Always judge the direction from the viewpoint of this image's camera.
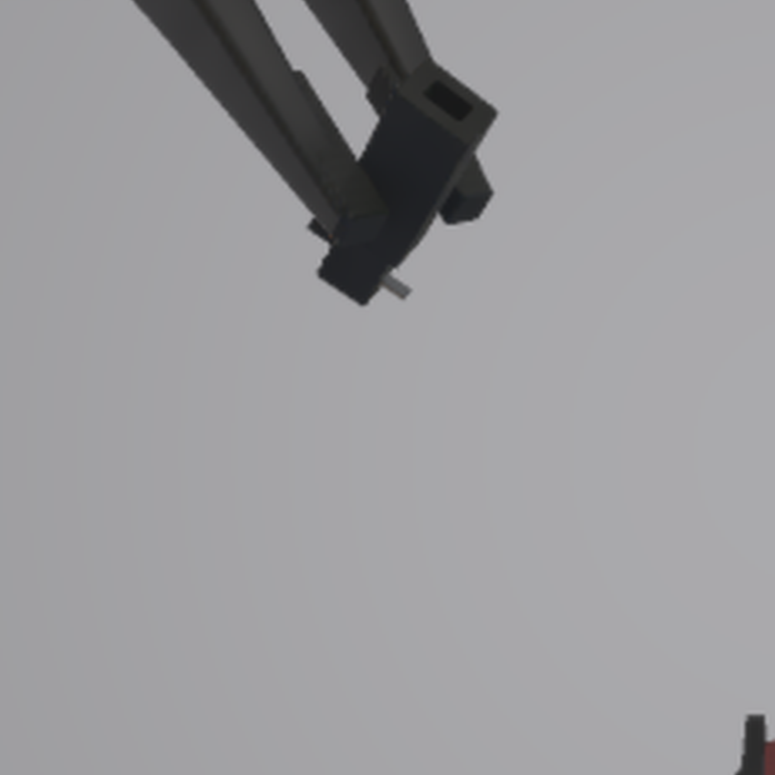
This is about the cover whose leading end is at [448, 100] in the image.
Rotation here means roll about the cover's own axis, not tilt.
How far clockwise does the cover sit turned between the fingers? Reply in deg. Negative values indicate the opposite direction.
-30.1

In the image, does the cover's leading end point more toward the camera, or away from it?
Toward
